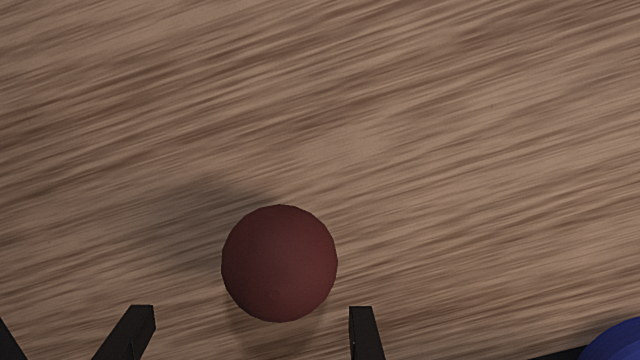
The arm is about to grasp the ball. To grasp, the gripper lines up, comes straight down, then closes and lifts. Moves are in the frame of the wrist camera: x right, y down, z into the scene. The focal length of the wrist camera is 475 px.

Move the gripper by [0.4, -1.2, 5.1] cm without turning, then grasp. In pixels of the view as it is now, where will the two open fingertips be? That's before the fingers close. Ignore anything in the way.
[198, 262] and [351, 263]

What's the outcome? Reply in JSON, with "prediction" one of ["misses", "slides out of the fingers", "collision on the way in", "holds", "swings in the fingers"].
{"prediction": "holds"}

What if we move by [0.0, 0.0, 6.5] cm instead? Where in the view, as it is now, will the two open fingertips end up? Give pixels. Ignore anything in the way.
[197, 281] and [341, 282]

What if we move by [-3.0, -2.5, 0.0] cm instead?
[78, 252] and [272, 253]

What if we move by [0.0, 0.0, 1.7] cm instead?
[168, 305] and [346, 306]

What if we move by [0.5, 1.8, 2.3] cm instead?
[184, 342] and [356, 343]

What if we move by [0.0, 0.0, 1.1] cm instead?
[163, 309] and [347, 310]

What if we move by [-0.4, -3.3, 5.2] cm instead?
[183, 220] and [335, 221]
